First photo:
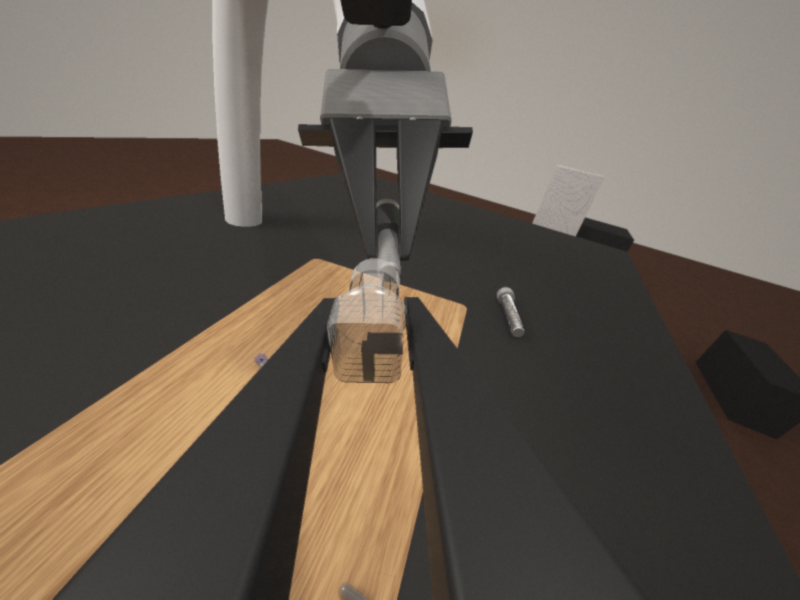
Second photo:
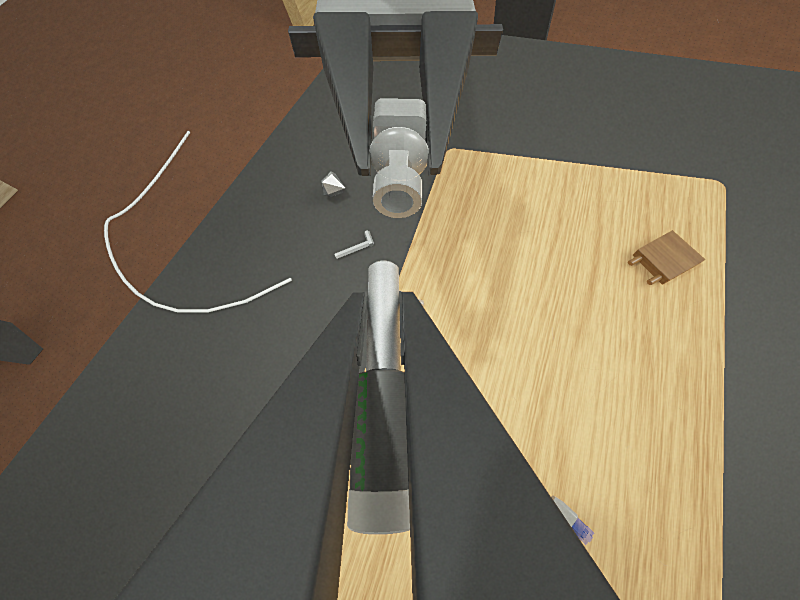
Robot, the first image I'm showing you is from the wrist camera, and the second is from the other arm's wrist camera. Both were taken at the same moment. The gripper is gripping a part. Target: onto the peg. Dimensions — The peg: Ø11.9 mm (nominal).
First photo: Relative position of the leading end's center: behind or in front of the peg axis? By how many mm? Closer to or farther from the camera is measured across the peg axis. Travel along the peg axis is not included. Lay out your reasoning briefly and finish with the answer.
The first photo: leading end at [375, 279], peg at [389, 273]
The second photo: leading end at [397, 202], peg at [383, 266]
Let g be the gap along the axis, d the offset away from the first photo's camera, and s the offset to the right in the first photo
s ≈ -6.0 mm
In the first photo it looks 2.1 mm out along the axis: 0.52 g + 0.85 d + 0.03 s = 2.1
In the second photo it looks 25.7 mm out along the axis: 0.85 g - 0.52 d - 0.03 s = 25.7
Solving: g = 23.0 mm, d = -11.4 mm
Answer: 11.4 mm in front
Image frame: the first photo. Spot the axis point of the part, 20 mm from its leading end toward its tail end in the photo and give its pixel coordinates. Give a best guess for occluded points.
[372, 307]
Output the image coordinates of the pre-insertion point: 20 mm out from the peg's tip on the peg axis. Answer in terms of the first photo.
[389, 296]
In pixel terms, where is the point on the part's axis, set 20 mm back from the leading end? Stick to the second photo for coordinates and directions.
[398, 165]
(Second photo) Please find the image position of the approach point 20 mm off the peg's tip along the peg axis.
[383, 226]
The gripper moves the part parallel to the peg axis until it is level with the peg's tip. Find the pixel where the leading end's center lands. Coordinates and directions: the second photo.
[398, 250]
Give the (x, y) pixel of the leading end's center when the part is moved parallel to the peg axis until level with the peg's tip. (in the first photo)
[376, 253]
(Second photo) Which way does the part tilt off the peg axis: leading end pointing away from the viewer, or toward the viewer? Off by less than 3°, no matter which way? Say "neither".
neither
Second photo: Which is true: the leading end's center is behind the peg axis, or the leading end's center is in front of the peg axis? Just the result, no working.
in front
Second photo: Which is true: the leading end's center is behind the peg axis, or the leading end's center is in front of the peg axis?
in front
